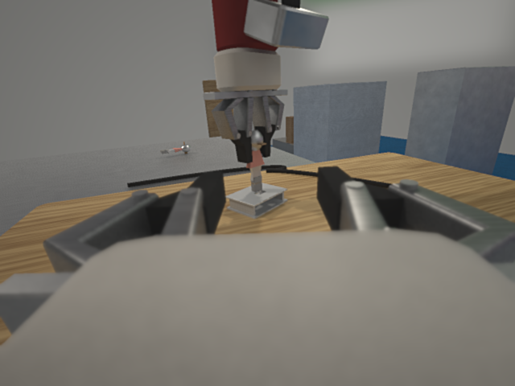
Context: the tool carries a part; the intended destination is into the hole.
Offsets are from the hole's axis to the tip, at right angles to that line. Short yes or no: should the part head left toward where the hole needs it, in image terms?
No

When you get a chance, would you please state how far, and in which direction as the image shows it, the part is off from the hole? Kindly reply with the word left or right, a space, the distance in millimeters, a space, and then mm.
left 3.3 mm
